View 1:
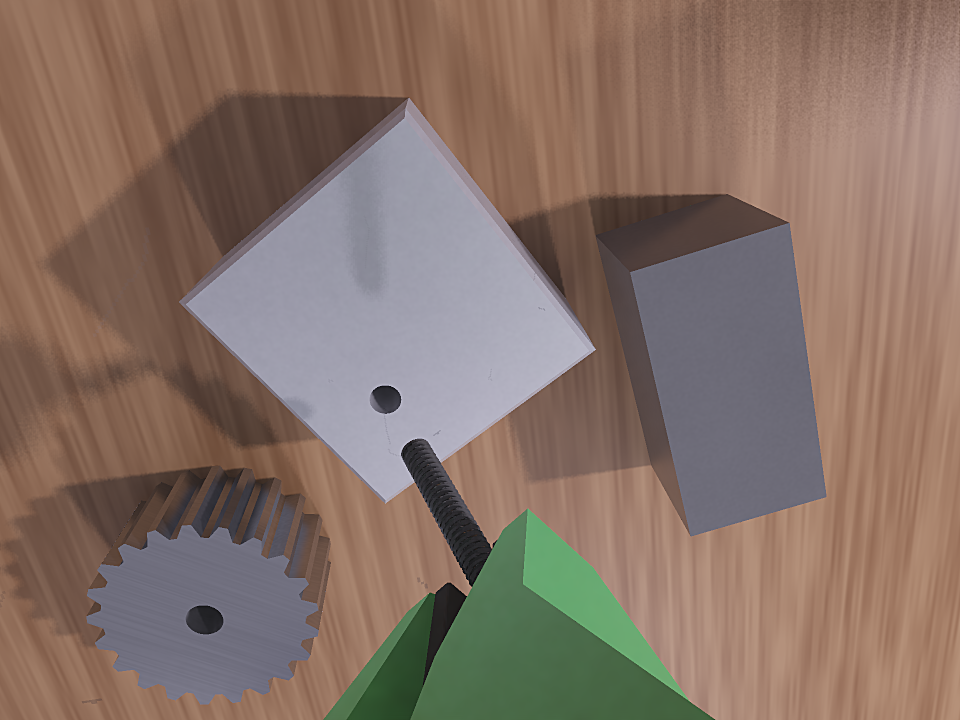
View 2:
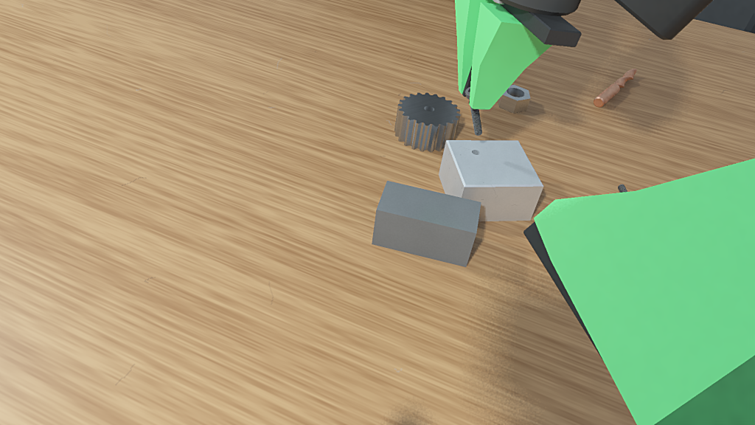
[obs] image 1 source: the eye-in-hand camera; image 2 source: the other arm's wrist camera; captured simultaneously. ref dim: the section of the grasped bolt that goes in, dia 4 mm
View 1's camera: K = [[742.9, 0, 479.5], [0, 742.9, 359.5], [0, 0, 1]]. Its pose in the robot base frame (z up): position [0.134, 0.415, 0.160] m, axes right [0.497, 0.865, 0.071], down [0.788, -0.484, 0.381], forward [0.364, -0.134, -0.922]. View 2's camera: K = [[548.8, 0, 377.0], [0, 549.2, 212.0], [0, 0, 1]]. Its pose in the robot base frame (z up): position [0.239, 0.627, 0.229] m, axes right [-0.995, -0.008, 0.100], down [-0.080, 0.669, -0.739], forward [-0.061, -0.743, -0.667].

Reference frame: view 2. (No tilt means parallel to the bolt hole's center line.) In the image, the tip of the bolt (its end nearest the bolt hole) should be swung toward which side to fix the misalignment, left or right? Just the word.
left
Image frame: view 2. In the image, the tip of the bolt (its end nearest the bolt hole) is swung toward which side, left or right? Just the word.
right
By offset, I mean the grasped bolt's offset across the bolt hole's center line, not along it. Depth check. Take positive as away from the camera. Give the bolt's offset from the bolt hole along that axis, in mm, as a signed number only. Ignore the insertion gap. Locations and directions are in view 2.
-4.2
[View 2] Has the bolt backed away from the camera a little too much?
No
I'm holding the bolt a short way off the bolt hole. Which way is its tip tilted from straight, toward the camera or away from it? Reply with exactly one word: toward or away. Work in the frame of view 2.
away
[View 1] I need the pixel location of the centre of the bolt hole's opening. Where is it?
(385, 399)
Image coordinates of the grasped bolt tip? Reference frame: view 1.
(415, 450)
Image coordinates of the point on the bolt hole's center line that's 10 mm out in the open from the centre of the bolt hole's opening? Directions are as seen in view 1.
(381, 432)
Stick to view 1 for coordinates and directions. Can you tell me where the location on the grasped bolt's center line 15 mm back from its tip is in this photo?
(462, 533)
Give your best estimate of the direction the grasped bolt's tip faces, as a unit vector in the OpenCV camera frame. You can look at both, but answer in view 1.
[-0.41, -0.52, 0.75]
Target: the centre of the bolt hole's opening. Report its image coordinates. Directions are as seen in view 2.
(475, 152)
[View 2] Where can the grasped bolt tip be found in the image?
(478, 133)
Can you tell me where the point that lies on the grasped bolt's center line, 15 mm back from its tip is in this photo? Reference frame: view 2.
(475, 112)
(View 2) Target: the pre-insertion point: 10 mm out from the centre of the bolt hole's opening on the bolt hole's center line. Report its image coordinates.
(480, 136)
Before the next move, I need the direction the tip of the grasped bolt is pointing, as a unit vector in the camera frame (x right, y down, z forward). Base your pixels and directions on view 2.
[0.25, 0.57, 0.78]
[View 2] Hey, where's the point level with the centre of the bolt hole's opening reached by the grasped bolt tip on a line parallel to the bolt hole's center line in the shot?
(472, 156)
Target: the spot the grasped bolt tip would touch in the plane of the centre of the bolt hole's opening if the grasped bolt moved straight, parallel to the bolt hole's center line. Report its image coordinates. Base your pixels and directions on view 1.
(416, 400)
